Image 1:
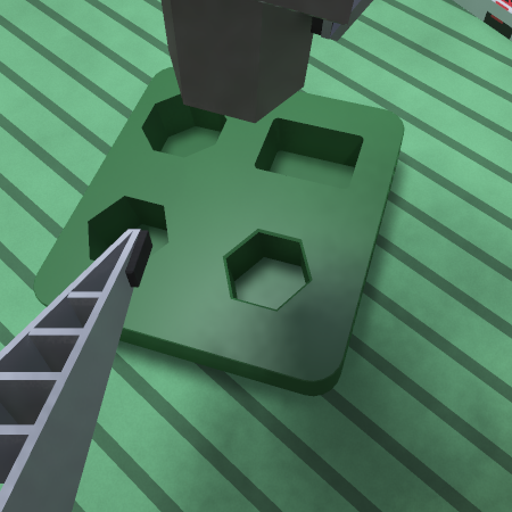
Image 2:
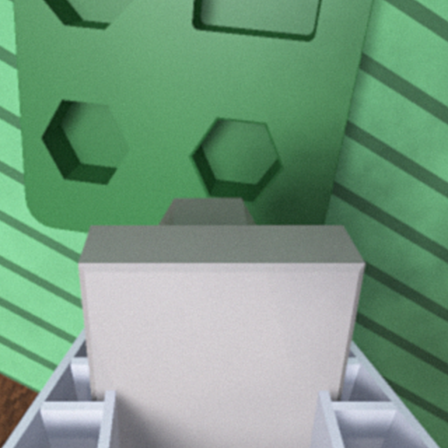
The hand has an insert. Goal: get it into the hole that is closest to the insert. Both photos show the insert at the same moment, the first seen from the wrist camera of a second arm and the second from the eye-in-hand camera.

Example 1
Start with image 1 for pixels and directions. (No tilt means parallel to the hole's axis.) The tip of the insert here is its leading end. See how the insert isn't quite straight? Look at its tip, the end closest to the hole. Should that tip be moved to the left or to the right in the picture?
Right
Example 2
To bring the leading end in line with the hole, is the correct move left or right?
Left
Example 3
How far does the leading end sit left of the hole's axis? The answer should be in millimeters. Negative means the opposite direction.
-2.2
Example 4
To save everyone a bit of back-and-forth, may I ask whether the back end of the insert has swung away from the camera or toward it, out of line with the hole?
Toward
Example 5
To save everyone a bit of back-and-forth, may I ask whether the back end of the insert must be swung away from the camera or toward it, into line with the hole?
Away
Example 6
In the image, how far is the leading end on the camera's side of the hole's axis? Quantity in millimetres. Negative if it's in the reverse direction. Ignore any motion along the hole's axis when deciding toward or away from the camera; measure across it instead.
-4.5
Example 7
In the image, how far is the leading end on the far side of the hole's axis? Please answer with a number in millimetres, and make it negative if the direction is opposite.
+4.5
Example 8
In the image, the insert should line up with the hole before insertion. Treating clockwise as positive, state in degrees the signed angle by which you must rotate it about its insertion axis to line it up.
+5°
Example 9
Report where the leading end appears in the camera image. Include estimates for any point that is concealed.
(236, 72)
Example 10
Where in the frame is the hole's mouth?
(267, 268)
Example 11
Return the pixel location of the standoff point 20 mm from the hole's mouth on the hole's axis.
(261, 243)
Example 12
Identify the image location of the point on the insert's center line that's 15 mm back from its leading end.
(237, 15)
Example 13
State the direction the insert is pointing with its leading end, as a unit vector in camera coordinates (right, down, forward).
[-0.14, 0.40, 0.90]
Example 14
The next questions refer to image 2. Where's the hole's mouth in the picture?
(235, 162)
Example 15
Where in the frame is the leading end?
(206, 248)
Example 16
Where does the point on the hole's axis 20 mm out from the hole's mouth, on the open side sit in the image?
(231, 179)
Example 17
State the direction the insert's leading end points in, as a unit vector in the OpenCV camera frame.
[0.00, -0.53, 0.85]
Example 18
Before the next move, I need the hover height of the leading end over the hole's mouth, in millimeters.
91.1 mm
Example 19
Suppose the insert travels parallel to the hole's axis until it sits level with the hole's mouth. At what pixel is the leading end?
(237, 149)
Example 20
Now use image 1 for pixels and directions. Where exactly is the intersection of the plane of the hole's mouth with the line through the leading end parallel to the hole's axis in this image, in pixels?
(270, 256)
